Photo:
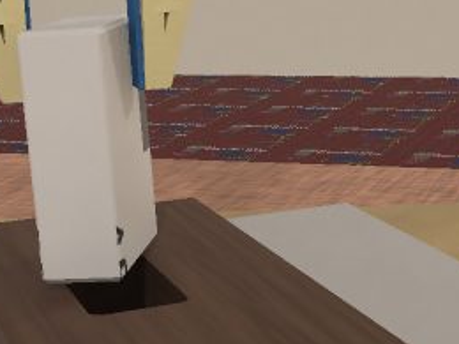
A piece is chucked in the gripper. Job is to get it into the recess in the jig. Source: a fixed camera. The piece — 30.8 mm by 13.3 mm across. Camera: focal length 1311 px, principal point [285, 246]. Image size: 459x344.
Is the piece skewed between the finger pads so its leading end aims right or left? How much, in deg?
0 deg
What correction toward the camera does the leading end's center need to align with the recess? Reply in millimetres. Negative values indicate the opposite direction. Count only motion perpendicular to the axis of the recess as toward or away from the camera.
7.8
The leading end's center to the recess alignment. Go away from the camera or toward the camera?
toward
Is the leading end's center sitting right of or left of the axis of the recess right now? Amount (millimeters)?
left, 1.7 mm
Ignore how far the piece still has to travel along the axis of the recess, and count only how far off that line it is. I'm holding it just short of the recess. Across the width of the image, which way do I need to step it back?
To the right.
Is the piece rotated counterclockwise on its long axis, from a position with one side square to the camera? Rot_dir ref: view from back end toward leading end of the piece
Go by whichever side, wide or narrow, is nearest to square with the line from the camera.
no
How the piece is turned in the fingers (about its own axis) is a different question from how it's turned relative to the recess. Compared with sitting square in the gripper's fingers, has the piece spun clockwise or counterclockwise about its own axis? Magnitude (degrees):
clockwise, 26 deg
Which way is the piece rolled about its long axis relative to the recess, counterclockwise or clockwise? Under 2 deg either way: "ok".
clockwise
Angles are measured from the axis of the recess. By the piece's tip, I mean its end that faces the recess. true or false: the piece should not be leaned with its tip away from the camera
false
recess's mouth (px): [115, 280]
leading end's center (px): [103, 259]
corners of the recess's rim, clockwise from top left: [47, 262], [136, 249], [192, 301], [90, 317]
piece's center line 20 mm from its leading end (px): [92, 144]
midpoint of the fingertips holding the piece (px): [85, 92]
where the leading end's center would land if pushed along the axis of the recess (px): [104, 268]
